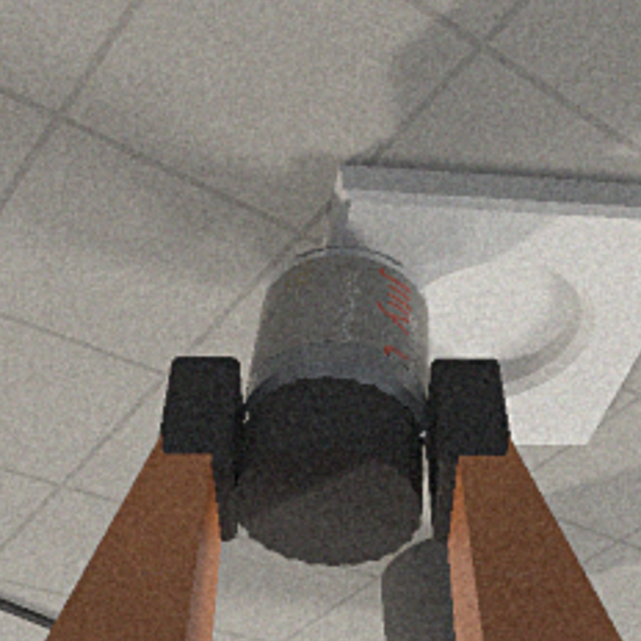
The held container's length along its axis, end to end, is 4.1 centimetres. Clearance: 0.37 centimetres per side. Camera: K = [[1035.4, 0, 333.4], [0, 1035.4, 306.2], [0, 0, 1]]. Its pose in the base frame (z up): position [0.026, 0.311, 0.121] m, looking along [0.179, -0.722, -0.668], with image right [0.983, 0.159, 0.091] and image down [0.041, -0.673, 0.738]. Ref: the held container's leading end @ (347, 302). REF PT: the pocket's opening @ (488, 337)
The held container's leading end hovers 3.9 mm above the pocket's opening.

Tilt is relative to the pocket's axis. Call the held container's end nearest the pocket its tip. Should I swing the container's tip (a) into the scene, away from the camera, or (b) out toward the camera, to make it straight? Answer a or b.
b
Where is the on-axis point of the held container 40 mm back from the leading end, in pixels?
(326, 505)
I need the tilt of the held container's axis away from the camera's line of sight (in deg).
41°
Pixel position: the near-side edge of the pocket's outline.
(480, 272)
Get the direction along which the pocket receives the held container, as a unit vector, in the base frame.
[0.00, 0.00, -1.00]
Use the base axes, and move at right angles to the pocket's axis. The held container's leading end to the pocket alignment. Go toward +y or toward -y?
-y
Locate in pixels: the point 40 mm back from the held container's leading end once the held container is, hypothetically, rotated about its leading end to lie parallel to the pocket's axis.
(377, 524)
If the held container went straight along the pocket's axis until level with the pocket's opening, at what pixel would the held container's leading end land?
(344, 285)
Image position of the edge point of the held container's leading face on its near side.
(334, 248)
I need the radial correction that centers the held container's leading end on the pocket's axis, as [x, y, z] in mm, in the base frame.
[27.5, -11.4, 0.0]
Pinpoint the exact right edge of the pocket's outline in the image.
(585, 319)
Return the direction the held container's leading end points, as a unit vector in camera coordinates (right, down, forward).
[0.07, -0.66, 0.75]
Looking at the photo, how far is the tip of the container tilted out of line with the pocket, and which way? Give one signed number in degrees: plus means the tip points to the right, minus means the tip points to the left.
8°
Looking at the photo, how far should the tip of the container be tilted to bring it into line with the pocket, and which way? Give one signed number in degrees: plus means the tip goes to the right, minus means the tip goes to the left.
-8°
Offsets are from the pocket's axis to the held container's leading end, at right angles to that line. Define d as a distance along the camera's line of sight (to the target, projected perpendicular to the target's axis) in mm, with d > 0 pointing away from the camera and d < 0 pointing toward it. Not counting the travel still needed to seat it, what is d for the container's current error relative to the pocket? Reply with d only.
-20.1
